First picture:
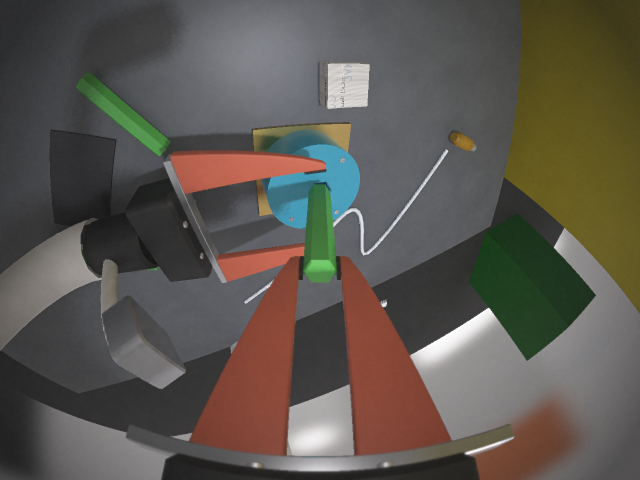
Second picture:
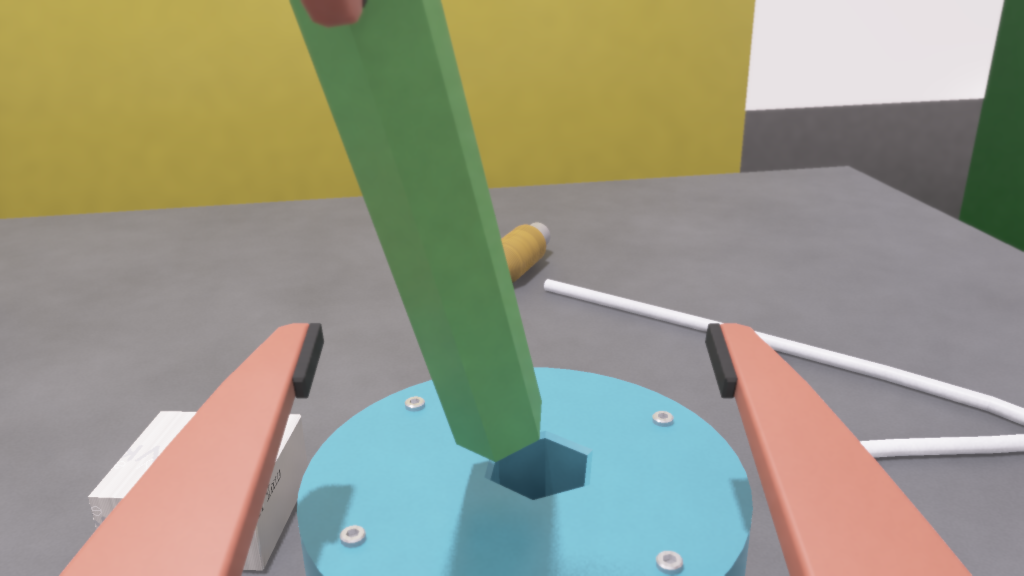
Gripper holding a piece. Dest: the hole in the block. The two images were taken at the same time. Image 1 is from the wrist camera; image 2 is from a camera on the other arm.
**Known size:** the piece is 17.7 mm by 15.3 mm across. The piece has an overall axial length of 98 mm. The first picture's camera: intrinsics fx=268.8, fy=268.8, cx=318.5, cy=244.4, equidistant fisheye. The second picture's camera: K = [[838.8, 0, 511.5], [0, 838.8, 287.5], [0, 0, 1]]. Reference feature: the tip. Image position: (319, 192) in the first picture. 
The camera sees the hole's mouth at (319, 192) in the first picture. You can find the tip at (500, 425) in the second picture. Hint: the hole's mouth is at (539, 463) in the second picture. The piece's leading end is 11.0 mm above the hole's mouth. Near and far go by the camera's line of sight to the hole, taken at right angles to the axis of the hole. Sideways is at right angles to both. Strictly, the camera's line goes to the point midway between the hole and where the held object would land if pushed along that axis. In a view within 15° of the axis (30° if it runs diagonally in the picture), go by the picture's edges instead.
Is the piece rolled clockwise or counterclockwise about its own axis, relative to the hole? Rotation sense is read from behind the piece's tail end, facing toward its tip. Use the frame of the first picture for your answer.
counterclockwise

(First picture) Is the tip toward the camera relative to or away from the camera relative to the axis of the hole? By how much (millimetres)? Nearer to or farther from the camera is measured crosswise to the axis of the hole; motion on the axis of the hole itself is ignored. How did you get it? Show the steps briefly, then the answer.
The first picture: tip at (319, 192), hole at (319, 192)
The second picture: tip at (500, 425), hole at (539, 463)
Let g be the gap along the axis, d the offset away from the first picture's camera, and s the offset to the right in the first picture
s ≈ -0.5 mm
In the first picture it looks 0.2 mm out along the axis: 0.6 g + 0.8 d = 0.2
In the second picture it looks -7.2 mm across the axis (right is positive): 0.91 d - 0.42 s = -7.2
Solving: g = 11.2 mm, d = -8.1 mm
So: toward, 8.1 mm

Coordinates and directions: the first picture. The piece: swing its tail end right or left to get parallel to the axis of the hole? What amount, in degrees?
right, 13°

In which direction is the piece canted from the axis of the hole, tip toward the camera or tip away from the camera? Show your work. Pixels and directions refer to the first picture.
Tip at (319, 192)
50 mm back along its center line: (319, 224)
If it were straight, that would be at (344, 230)
The difference has a component of 14.9 px toward the camera
At about 1.07 px/mm, that's 14.9 / 1.07 = 13.9 mm
Its tail end leans asin(13.9 / 50) = 16° that way, so its tip points away from the camera
So: away
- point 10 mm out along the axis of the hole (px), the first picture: (323, 198)
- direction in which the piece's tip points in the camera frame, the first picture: [0.00, -0.58, 0.82]
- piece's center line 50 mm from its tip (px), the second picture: (433, 209)
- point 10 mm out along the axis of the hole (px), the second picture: (539, 418)
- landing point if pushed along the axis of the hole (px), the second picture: (501, 475)
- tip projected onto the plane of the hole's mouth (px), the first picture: (315, 186)
